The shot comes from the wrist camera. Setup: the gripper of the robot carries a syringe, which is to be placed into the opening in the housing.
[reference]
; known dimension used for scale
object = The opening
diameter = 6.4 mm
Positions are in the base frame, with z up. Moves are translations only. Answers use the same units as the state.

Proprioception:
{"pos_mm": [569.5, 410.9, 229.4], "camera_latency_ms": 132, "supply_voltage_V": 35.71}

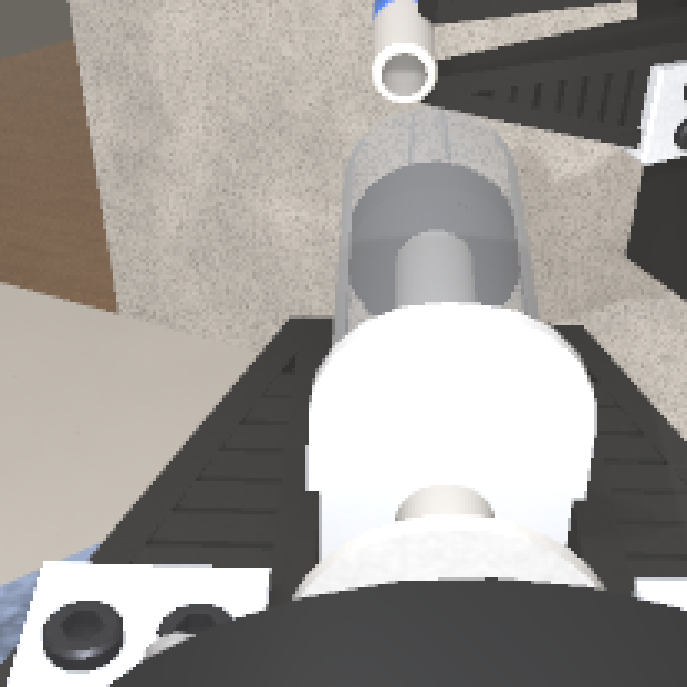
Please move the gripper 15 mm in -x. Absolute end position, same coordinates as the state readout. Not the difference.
[554.5, 410.9, 229.4]

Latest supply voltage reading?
35.71 V
